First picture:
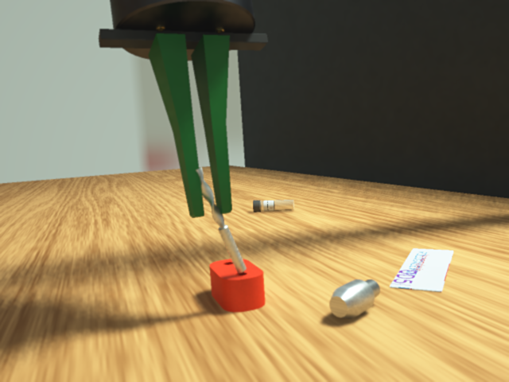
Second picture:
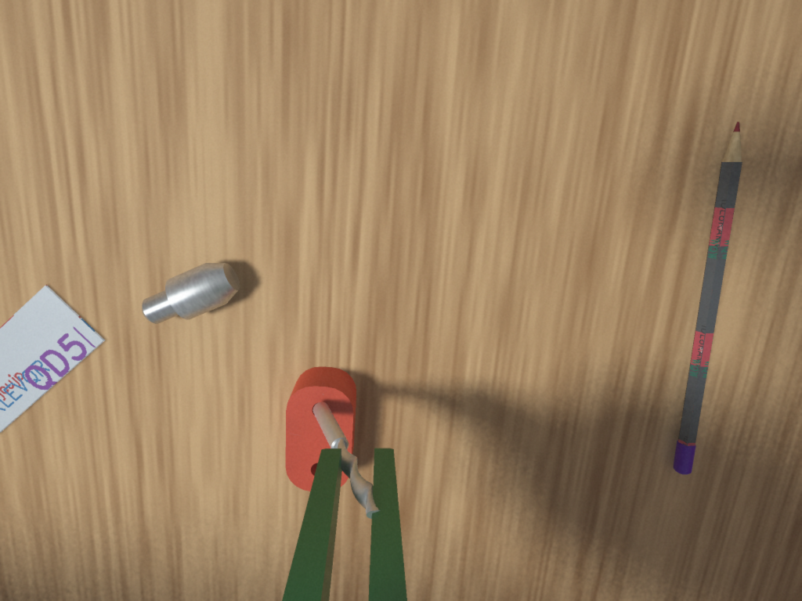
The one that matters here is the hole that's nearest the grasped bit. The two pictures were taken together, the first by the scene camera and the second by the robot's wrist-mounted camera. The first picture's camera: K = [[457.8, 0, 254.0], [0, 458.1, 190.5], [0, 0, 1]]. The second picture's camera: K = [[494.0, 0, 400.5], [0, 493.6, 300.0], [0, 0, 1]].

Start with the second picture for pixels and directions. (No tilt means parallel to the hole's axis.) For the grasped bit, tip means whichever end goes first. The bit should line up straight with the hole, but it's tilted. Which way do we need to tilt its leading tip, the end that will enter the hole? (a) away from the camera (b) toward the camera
b
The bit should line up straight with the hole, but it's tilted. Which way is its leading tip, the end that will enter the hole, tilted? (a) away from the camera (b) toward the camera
a
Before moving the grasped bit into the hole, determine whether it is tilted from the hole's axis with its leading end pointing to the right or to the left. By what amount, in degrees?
Left, 19.3 deg
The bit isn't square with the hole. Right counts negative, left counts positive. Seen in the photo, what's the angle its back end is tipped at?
-19.3°
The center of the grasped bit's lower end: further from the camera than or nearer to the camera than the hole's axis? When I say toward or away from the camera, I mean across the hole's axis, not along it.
Nearer
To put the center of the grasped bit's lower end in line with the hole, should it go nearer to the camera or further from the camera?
Further
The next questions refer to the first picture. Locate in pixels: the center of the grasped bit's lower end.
(242, 270)
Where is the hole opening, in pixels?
(241, 274)
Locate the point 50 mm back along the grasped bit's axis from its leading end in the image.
(208, 195)
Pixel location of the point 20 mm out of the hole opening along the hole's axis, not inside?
(239, 240)
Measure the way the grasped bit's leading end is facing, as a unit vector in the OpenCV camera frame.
[0.37, 0.89, 0.26]
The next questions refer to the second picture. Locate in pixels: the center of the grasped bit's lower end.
(320, 408)
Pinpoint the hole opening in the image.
(321, 410)
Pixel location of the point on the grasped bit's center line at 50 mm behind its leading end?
(358, 481)
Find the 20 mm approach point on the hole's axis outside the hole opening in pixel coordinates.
(313, 437)
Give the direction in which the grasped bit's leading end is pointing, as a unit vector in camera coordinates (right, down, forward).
[-0.37, -0.23, 0.90]
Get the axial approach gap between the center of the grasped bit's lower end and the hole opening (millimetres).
2.4 mm
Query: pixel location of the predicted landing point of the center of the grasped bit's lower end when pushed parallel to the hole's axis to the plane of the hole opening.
(321, 405)
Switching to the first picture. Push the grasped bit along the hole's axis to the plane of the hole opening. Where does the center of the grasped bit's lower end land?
(242, 274)
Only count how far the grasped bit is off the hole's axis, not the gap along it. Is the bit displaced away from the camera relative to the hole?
No
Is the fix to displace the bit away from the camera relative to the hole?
Yes
